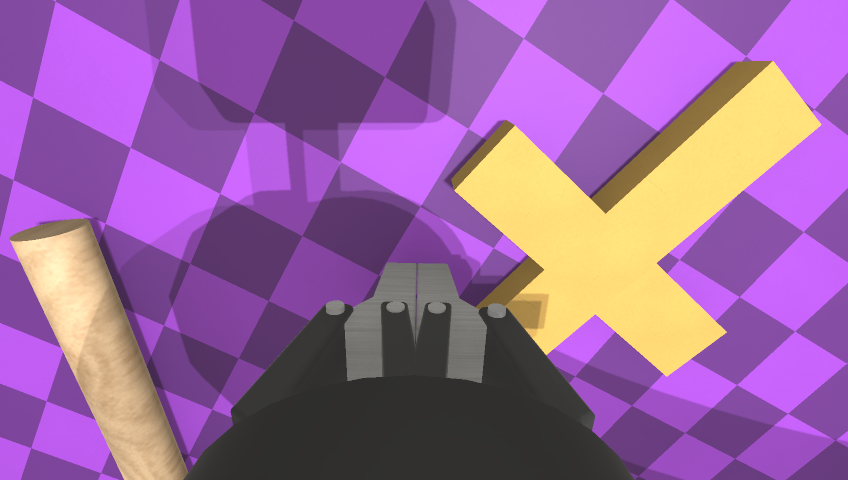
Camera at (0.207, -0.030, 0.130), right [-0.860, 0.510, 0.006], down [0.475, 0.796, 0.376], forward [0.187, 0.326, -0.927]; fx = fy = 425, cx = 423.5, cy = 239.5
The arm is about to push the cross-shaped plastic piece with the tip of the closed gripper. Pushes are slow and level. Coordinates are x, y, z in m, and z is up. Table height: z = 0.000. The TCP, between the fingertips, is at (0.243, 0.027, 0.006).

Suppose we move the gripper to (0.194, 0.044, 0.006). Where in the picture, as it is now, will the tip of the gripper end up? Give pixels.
(573, 258)

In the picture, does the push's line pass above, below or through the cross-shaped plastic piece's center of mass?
Through it

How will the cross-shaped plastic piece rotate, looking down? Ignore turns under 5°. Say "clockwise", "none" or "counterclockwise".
none
